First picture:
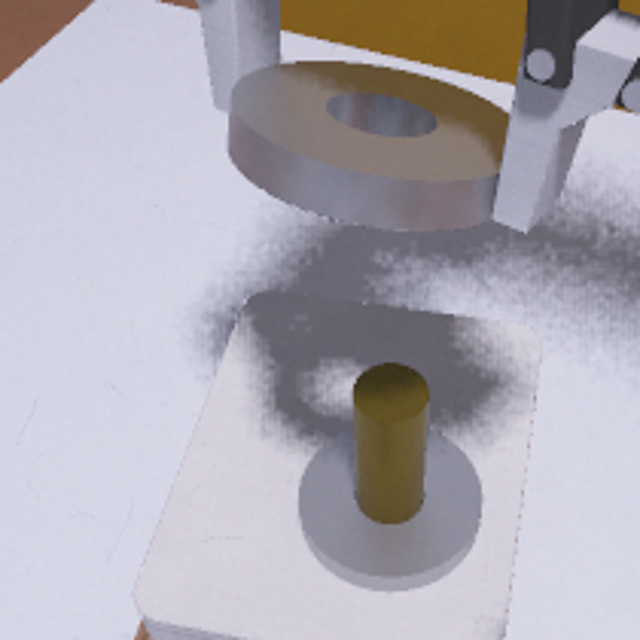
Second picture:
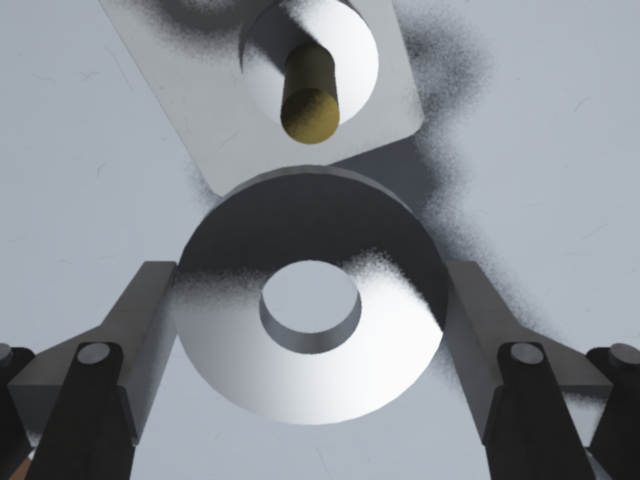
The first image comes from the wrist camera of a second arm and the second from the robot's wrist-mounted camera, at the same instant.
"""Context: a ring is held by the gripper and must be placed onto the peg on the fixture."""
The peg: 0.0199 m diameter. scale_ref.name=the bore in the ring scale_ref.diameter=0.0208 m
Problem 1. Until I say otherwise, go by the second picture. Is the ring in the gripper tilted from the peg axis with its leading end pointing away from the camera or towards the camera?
Away
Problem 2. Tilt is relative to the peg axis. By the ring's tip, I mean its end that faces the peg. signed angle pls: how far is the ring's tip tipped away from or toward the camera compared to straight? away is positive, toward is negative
+18°
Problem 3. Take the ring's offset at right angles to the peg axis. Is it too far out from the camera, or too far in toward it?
Too far out from the camera, 7 mm.
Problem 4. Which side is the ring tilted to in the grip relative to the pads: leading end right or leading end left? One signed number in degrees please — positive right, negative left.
-1
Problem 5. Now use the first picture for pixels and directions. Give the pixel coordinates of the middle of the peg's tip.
(390, 392)
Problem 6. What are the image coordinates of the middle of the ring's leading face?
(372, 162)
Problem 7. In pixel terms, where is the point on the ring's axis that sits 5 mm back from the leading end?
(377, 136)
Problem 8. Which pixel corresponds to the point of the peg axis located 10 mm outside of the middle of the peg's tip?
(390, 367)
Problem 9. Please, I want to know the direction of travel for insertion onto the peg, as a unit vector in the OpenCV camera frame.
[0.04, 0.59, 0.80]
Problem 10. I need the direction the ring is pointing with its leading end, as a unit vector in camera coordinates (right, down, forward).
[-0.15, 0.77, 0.62]
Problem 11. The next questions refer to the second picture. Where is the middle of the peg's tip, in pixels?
(310, 117)
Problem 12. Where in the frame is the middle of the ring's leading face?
(310, 290)
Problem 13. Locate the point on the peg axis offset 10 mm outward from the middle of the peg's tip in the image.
(310, 129)
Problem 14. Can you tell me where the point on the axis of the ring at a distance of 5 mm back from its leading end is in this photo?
(310, 300)
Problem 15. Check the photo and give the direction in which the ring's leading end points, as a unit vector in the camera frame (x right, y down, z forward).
[-0.01, -0.31, 0.95]
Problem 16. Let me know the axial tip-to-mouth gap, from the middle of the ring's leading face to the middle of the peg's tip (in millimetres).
77
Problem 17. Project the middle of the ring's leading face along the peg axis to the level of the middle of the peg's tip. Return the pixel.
(310, 136)
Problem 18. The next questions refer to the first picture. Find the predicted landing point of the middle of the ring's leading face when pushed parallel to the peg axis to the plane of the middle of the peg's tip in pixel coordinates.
(375, 410)
